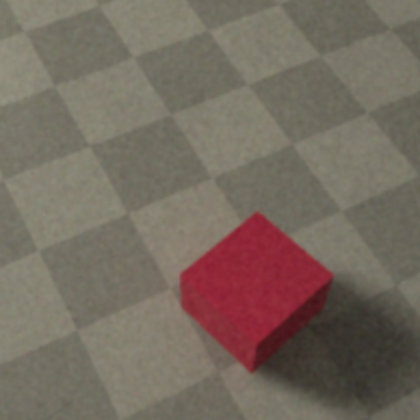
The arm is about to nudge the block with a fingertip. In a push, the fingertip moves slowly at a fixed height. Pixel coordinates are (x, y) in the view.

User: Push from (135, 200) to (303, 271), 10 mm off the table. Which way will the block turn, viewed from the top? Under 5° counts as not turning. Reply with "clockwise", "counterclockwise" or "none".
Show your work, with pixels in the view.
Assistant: In the view, it goes mostly right.
The center of mass is at (254, 291).
The push's line passes above the center of mass.
Pushing right, above the center of mass, turns it clockwise.
Answer: clockwise
